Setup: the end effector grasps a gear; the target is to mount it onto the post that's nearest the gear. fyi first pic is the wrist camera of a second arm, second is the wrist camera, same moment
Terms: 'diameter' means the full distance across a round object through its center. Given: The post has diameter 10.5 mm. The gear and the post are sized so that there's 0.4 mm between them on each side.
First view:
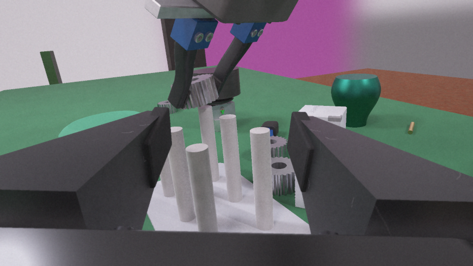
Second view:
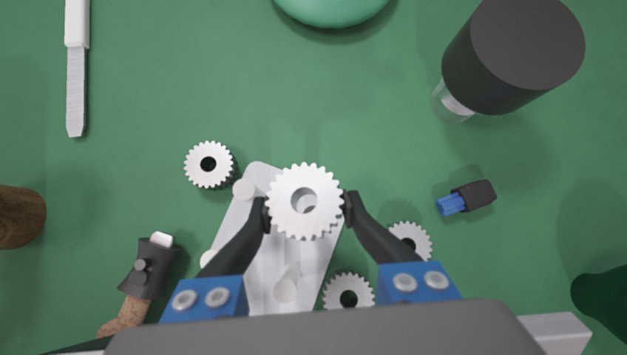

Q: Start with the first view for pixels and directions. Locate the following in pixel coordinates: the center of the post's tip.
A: [204, 107]
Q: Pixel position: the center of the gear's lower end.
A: [198, 101]
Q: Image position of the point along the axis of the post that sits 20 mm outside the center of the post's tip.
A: [201, 79]
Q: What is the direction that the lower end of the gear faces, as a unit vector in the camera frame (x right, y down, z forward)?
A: [0.22, 0.90, 0.37]
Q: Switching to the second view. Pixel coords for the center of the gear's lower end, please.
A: [308, 206]
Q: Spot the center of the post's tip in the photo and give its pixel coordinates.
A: [313, 216]
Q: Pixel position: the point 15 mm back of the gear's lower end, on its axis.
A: [304, 200]
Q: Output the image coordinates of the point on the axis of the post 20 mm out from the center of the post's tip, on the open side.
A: [314, 214]
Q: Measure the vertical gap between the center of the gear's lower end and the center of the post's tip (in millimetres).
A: 4 mm
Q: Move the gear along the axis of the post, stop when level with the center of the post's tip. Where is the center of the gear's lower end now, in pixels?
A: [308, 207]
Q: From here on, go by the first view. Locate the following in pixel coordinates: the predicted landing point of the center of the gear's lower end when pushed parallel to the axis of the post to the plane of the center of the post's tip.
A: [198, 107]
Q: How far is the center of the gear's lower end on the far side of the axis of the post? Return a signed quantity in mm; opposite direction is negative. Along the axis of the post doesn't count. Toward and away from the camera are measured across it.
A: 2
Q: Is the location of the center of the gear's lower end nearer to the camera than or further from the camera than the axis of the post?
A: Further
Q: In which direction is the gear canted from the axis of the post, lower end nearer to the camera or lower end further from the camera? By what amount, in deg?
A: Further, 1.5°
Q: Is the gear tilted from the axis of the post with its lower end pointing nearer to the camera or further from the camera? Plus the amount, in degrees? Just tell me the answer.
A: Further, 1.5°
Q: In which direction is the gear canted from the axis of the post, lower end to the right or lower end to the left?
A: Right
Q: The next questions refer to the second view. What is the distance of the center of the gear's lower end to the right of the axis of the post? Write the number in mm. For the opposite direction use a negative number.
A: -2
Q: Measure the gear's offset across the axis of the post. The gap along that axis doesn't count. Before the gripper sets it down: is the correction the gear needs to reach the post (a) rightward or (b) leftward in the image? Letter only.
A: a
